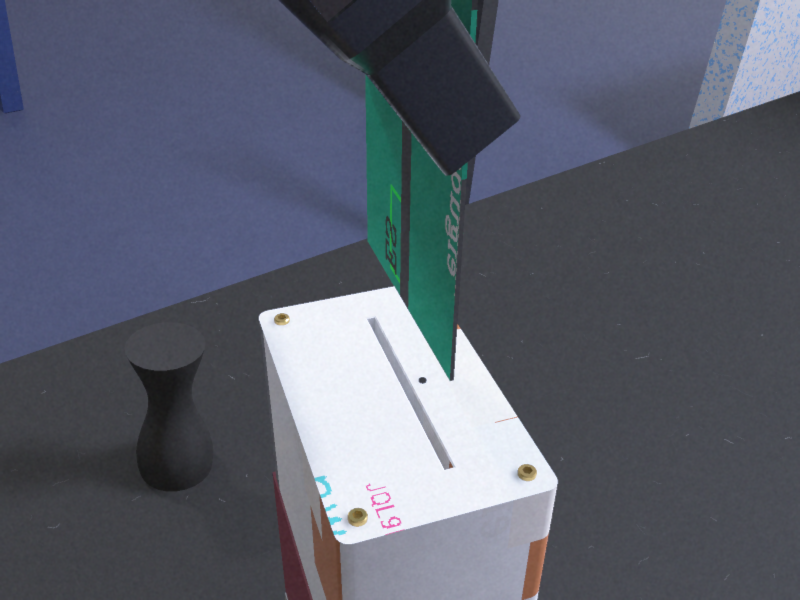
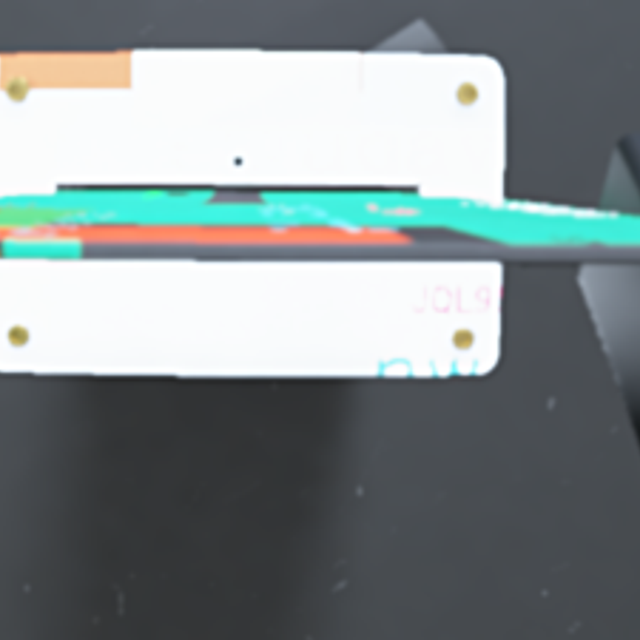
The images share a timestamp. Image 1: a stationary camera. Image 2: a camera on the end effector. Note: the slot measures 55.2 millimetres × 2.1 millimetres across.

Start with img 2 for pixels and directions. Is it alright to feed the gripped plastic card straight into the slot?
Yes. It's lined up and straight, so slide it straight in.
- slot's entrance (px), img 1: x=405, y=384
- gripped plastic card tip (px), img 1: x=406, y=303
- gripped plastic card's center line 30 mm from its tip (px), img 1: x=408, y=182
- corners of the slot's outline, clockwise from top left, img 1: x=367, y=318, x=374, y=317, x=453, y=465, x=443, y=468
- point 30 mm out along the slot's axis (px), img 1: x=407, y=280
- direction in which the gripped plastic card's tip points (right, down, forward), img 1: [-0.01, 0.81, 0.59]
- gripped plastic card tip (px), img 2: x=238, y=196
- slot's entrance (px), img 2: x=238, y=190
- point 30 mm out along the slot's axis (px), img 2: x=238, y=195
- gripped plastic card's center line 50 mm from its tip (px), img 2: x=236, y=213
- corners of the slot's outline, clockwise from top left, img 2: x=55, y=182, x=420, y=184, x=420, y=198, x=55, y=196
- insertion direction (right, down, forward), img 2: [0.02, -0.06, 1.00]
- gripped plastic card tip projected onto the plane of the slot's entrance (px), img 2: x=237, y=192
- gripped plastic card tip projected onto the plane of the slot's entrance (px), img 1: x=404, y=384
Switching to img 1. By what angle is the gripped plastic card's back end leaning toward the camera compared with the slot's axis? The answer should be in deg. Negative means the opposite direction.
0
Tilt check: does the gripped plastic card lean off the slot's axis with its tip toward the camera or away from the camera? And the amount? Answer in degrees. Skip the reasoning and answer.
0 degrees
